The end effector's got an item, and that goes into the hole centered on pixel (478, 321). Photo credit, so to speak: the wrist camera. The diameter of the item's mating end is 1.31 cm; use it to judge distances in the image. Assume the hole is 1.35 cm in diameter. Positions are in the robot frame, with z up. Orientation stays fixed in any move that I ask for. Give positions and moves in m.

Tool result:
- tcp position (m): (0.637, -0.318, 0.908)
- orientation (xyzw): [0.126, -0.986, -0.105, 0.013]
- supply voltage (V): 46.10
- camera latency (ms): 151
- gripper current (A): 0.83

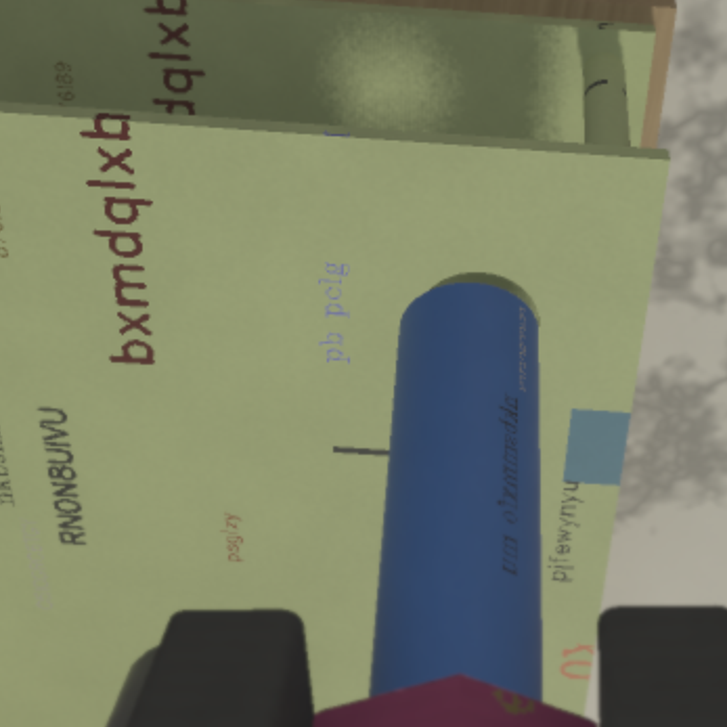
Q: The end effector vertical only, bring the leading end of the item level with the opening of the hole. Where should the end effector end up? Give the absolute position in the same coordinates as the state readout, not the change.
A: (0.637, -0.318, 0.889)
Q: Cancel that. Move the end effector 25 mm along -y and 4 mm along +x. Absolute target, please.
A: (0.641, -0.343, 0.908)
